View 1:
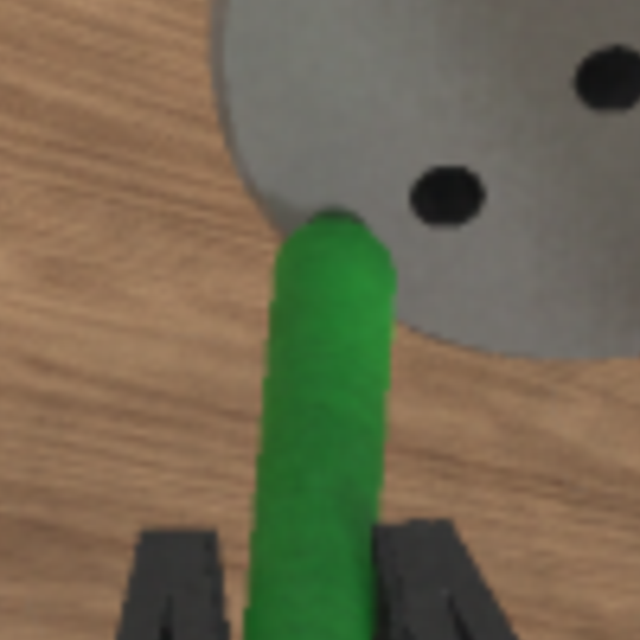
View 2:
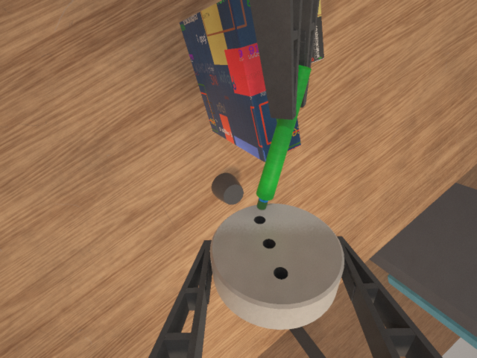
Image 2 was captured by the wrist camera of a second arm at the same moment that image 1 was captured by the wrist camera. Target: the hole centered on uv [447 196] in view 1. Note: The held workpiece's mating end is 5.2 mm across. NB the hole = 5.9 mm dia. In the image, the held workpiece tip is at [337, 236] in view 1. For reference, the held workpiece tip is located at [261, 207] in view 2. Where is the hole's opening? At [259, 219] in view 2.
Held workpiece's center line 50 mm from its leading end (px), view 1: [313, 549]
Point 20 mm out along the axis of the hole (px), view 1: [483, 341]
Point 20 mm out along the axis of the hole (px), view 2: [260, 188]
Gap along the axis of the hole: 0.7 mm
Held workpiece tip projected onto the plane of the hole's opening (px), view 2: [261, 207]
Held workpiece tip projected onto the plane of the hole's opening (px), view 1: [336, 231]
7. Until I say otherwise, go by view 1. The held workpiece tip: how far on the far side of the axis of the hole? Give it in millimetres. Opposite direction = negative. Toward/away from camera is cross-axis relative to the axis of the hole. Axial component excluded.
1.4
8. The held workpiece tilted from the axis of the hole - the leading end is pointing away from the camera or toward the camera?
Away
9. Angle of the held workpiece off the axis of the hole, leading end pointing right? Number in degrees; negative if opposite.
4
